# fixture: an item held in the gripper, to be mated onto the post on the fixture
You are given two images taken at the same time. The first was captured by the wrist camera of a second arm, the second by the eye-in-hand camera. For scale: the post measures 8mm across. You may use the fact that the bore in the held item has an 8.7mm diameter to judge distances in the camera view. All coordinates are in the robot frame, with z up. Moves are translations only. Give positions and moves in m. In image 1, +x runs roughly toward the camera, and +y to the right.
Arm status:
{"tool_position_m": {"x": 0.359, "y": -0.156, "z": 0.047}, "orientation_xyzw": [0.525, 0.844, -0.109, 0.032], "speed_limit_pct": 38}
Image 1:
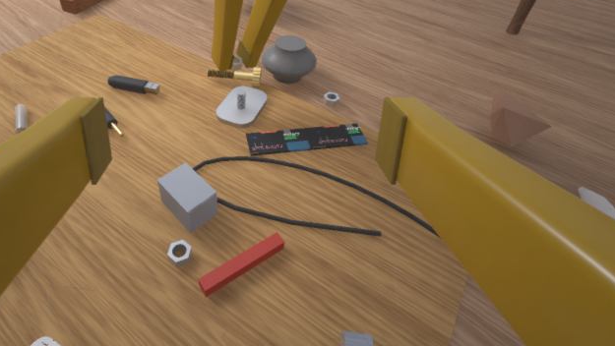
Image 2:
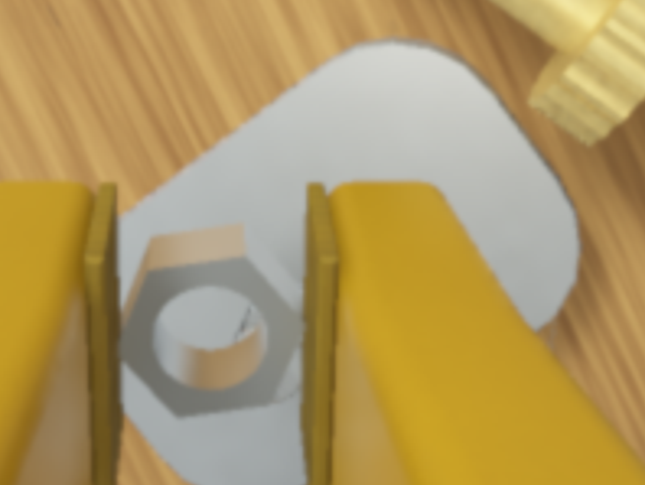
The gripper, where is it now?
{"x": 0.359, "y": -0.156, "z": 0.047}
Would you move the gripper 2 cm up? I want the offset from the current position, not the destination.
{"x": 0.000, "y": 0.000, "z": 0.020}
